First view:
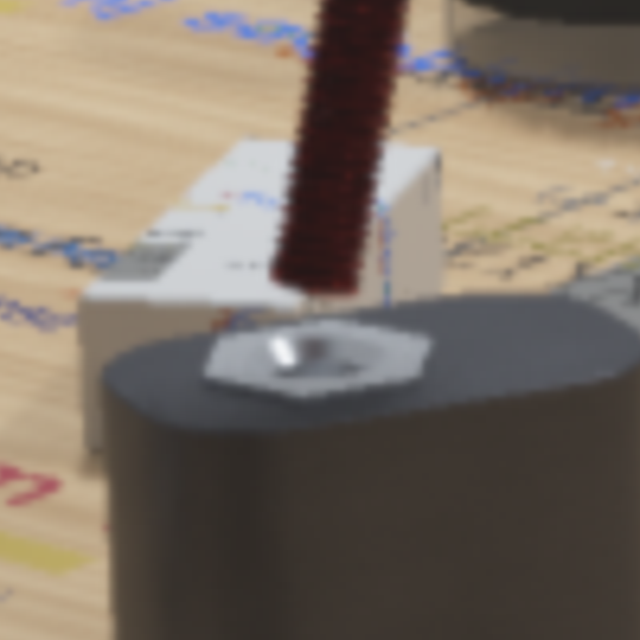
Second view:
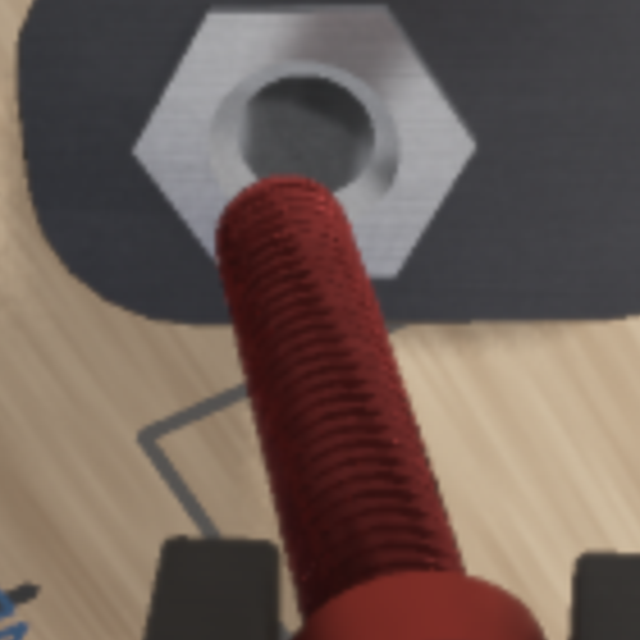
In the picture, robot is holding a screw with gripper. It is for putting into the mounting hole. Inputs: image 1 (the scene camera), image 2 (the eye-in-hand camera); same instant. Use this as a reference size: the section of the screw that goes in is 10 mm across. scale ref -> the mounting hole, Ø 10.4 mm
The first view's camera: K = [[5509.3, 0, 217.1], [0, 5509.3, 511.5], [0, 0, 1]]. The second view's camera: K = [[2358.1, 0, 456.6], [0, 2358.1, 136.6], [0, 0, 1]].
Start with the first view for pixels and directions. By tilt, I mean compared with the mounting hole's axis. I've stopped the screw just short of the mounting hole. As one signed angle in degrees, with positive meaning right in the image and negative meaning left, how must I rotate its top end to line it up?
-11.8°

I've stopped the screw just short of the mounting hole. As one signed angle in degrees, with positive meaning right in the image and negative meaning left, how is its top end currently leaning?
11.8°

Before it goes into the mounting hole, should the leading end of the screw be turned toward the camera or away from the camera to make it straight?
away

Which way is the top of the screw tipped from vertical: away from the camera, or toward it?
away

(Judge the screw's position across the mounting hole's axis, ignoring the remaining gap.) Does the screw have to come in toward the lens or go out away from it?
out
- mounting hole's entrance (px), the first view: (317, 356)
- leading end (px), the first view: (313, 286)
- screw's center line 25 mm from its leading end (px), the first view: (356, 48)
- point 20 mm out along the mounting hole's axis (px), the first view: (311, 170)
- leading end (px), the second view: (280, 232)
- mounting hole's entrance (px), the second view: (304, 148)
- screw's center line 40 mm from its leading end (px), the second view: (377, 571)
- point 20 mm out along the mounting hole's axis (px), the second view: (283, 284)
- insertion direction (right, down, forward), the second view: [0.01, -0.45, 0.89]
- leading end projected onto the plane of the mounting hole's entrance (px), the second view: (289, 177)
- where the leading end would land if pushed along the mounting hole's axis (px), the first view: (316, 364)

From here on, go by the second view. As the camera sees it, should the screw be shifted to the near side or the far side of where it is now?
the near side

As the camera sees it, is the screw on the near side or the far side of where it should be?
the far side

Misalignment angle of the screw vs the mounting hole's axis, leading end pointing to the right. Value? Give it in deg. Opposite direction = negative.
-12.3

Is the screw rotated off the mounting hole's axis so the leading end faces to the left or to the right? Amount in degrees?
left, 12.3 deg
